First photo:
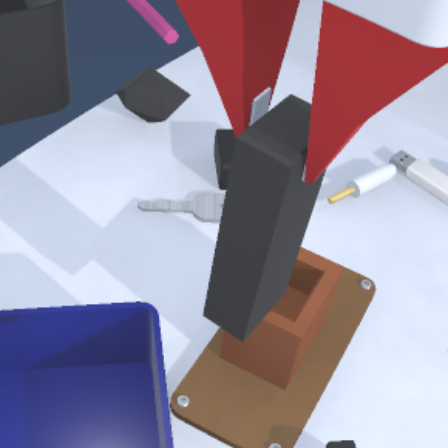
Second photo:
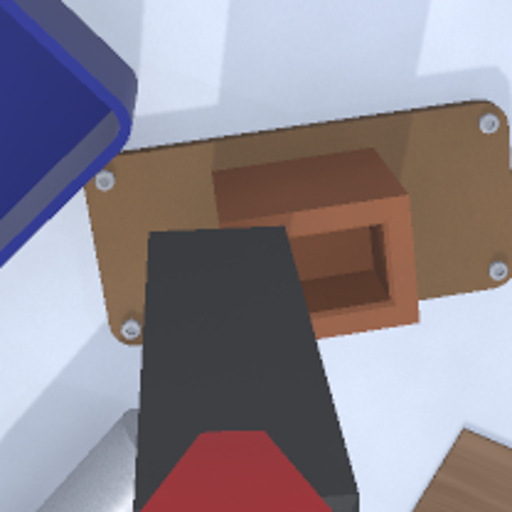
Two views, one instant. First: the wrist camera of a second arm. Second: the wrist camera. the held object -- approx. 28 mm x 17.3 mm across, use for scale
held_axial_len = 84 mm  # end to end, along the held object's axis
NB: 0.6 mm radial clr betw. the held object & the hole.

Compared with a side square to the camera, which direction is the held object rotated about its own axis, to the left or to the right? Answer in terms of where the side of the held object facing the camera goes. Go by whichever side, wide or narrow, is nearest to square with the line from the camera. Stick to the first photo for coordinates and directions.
Left
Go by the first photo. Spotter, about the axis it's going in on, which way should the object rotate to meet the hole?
Counterclockwise
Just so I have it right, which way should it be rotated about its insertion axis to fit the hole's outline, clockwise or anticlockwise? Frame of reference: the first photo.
Anticlockwise
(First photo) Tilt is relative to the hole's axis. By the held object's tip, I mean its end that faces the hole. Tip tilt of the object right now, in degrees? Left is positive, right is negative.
+3°
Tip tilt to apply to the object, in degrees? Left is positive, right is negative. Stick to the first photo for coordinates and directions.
-3°
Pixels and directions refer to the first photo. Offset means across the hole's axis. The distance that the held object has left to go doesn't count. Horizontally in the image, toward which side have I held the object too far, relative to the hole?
The left.
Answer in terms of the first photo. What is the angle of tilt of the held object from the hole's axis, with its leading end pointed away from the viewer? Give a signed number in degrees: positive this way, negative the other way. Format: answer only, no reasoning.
1
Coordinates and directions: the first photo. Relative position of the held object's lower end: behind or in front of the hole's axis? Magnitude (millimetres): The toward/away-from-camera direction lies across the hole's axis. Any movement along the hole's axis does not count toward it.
In front, 18.8 mm
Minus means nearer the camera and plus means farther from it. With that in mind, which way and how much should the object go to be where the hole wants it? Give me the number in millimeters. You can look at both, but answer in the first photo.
+18.8 mm
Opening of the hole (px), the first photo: (287, 283)
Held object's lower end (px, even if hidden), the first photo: (244, 306)
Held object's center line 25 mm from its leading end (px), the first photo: (256, 262)
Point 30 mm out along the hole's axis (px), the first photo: (301, 228)
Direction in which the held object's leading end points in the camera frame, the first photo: [-0.11, 0.57, 0.81]
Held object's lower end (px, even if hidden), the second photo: (217, 263)
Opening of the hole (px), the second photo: (322, 274)
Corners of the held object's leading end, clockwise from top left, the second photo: (154, 234), (278, 228), (278, 292), (157, 298)
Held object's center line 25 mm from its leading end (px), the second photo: (224, 325)
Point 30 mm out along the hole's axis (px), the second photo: (347, 340)
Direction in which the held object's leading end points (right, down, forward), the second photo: [-0.11, -0.30, 0.95]
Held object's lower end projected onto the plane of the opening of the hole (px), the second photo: (216, 256)
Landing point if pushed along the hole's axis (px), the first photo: (243, 313)
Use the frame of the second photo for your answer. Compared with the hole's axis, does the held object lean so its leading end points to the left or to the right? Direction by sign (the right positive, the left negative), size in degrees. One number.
1
